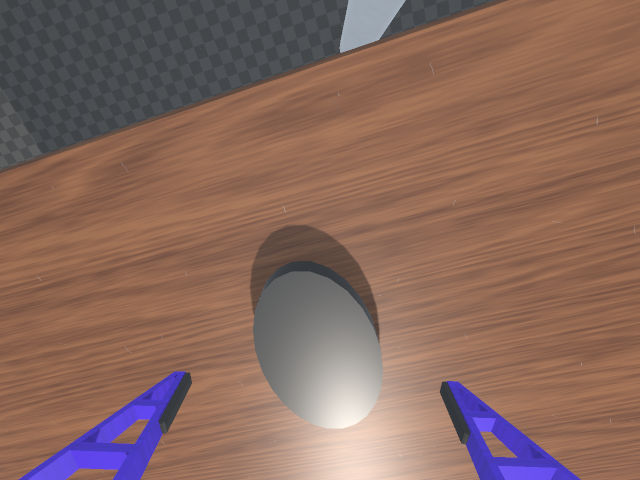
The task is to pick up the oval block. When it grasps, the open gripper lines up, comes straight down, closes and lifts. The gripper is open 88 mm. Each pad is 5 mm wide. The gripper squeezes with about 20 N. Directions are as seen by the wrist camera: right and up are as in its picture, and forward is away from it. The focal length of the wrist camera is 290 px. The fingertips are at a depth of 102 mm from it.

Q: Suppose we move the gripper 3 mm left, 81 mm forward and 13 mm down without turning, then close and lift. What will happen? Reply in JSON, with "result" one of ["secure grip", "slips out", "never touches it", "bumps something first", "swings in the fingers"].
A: {"result": "secure grip"}
